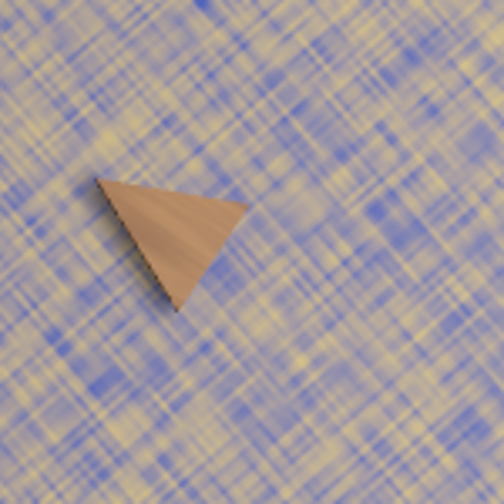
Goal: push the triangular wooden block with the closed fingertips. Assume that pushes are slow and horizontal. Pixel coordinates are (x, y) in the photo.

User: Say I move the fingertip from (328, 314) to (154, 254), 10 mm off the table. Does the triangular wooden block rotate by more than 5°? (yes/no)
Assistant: yes

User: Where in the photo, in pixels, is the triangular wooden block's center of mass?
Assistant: (174, 232)

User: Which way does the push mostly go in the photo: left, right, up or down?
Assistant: left
